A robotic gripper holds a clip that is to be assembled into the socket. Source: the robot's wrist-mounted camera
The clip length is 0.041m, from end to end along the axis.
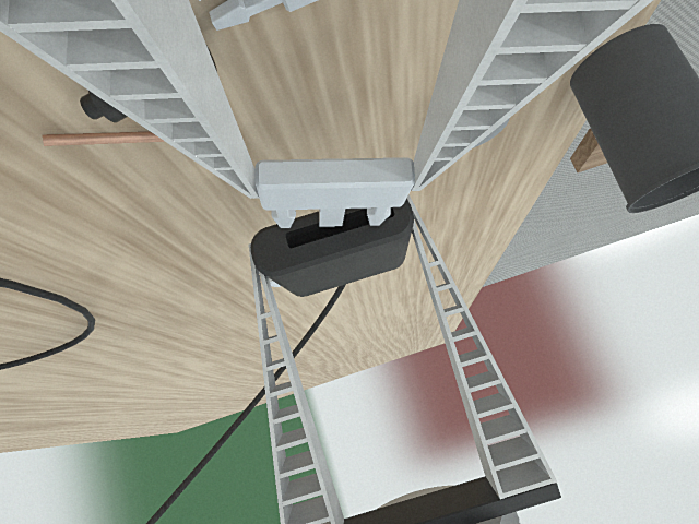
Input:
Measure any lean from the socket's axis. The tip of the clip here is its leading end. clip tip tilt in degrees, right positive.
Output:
-8
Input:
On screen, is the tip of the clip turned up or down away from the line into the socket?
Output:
down
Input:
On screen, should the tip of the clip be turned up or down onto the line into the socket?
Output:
up
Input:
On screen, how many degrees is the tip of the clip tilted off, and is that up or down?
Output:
3°, down
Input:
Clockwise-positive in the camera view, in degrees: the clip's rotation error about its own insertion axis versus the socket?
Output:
14°
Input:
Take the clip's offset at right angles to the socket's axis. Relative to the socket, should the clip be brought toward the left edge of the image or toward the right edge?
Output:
It should be brought toward the right edge.
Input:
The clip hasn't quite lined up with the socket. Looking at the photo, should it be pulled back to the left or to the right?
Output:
It should be pulled back to the right.
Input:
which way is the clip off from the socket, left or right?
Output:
left
